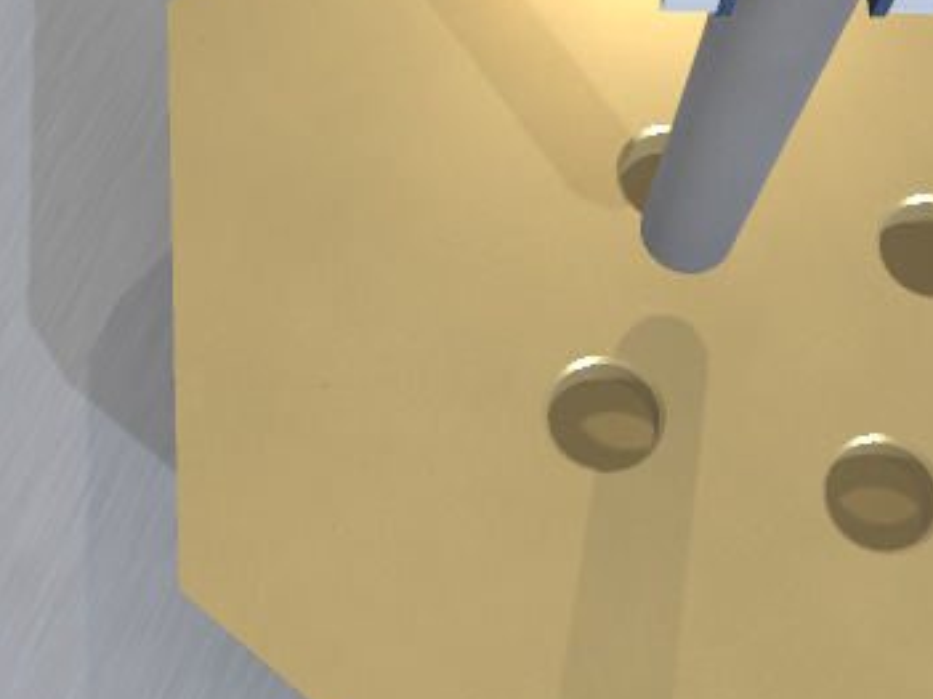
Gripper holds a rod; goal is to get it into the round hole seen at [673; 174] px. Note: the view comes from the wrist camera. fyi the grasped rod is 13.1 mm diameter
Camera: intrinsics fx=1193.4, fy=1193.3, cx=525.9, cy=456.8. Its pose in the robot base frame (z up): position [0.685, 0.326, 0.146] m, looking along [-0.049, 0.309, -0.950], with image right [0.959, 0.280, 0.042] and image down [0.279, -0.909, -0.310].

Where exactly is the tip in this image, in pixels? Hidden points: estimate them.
(685, 234)

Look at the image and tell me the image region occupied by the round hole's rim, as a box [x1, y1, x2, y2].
[621, 128, 725, 220]

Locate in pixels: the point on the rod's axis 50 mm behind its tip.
(780, 8)

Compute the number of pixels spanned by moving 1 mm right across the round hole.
6.7

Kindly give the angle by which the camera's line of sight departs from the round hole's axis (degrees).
33°

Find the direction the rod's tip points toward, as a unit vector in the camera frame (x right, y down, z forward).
[-0.06, 0.27, 0.96]

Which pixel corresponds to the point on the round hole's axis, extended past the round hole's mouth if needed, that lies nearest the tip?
(682, 144)

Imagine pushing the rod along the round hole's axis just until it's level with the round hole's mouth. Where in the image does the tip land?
(676, 261)

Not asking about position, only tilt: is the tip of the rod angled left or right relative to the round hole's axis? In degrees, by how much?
Left, 2°

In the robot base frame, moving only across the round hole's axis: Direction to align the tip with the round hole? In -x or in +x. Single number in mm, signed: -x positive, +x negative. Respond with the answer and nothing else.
3.9

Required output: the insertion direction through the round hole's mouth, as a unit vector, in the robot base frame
[0.00, 0.00, -1.00]

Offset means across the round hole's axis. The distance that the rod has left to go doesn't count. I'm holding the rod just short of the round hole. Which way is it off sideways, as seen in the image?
Right.

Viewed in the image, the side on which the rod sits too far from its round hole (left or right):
Right

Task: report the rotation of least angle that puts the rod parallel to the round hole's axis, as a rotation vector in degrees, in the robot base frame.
[-2, -2, 0]

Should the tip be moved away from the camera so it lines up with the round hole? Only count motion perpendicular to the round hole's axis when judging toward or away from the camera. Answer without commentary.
Yes

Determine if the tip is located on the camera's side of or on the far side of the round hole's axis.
Camera's side

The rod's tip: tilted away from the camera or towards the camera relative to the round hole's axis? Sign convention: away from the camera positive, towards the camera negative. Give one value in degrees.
2

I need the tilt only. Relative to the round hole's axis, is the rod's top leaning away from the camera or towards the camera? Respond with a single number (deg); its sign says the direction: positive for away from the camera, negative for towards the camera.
-2

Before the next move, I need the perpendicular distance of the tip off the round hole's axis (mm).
14.5 mm
